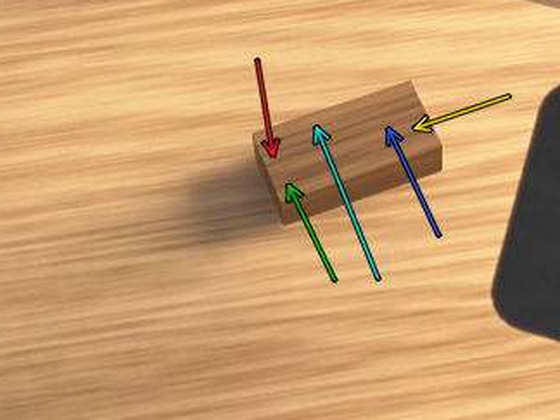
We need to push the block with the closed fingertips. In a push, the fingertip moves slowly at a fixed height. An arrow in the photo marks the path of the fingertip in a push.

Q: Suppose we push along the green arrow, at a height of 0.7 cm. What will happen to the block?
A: It slides, and turns clockwise by about 25° (seen from above).
